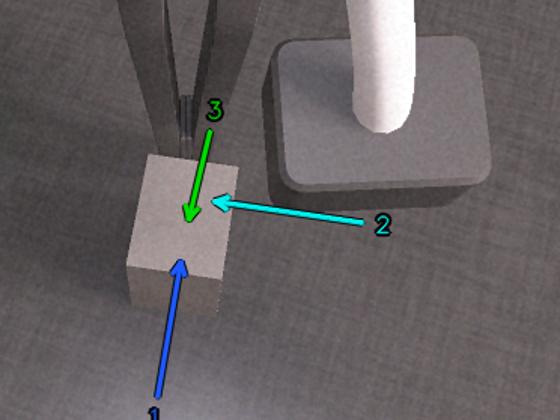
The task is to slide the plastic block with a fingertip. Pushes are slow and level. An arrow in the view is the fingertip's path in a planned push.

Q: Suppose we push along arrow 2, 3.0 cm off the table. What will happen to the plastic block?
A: It slides, and turns counterclockwise by about 15° (seen from above).
